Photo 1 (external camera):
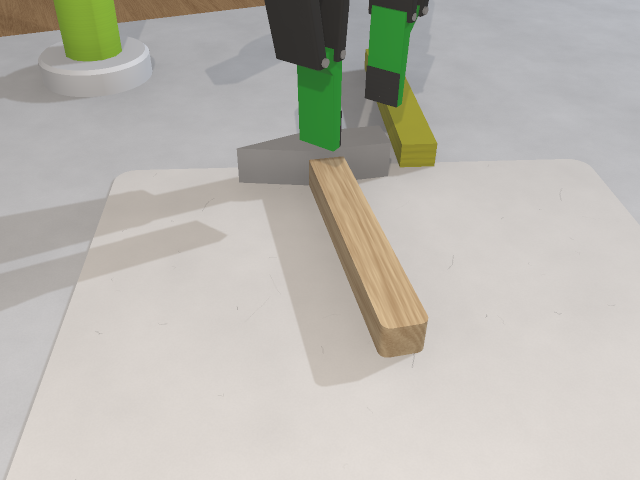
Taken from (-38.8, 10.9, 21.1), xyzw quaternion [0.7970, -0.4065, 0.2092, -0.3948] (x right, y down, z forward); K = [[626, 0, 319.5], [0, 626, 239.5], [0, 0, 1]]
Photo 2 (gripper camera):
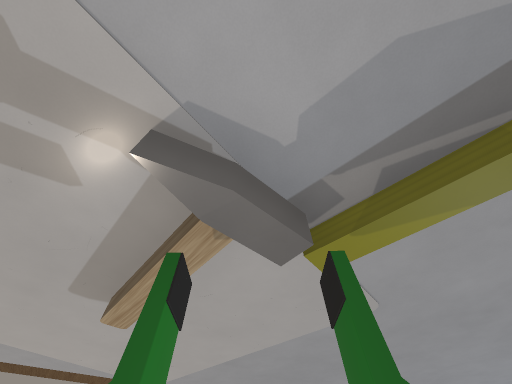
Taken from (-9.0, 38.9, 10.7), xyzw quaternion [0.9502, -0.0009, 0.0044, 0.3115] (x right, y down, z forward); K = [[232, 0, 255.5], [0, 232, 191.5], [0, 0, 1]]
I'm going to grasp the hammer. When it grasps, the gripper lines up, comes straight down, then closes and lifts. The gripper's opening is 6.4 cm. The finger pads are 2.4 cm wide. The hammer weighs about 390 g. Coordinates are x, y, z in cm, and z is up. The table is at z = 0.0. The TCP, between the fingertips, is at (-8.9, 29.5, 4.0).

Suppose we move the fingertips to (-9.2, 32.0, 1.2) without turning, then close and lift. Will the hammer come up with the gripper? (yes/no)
no

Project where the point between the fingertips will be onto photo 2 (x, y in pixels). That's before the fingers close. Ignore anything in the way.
(250, 190)

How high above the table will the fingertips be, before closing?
1.2 cm
